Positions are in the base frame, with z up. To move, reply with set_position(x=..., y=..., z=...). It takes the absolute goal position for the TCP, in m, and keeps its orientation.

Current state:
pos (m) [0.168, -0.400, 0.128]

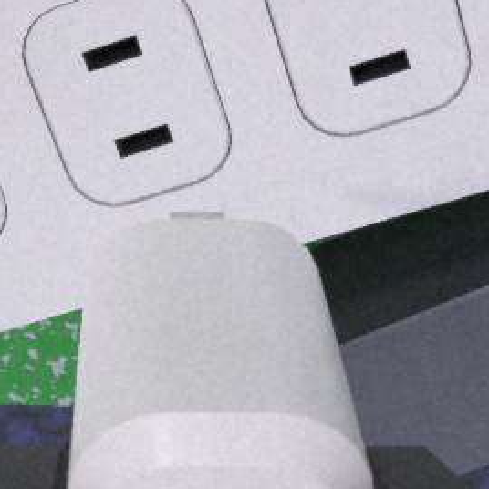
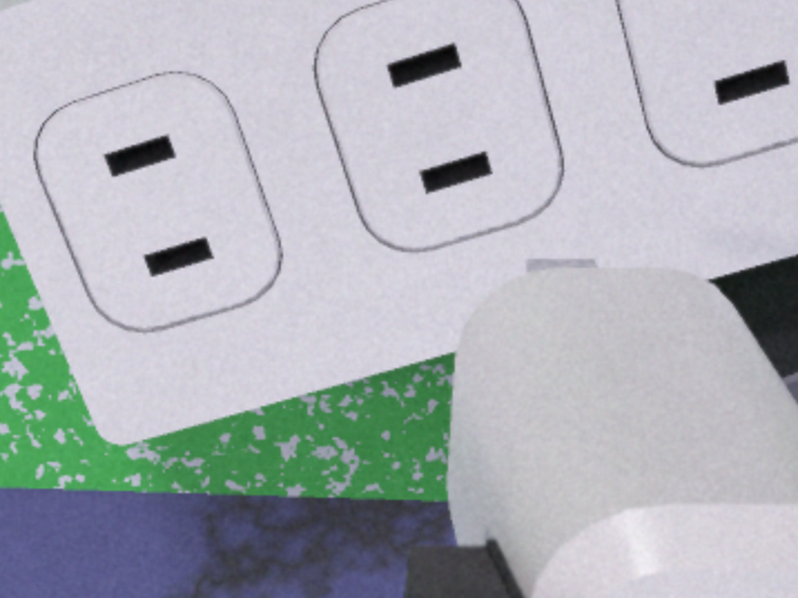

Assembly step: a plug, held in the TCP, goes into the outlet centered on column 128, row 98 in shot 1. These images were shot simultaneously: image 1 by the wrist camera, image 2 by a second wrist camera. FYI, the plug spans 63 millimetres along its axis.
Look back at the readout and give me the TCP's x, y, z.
[0.168, -0.400, 0.128]
